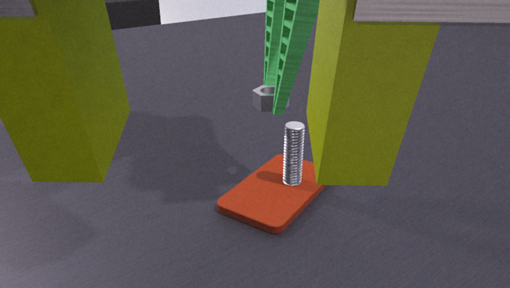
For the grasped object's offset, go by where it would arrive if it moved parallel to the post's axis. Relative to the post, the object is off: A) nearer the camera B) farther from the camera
B

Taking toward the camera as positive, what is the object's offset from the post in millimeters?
-8 mm

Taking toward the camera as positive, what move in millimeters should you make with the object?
8 mm

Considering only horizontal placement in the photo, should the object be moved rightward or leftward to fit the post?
It should be moved rightward.

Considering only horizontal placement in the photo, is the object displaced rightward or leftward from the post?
It's displaced leftward.
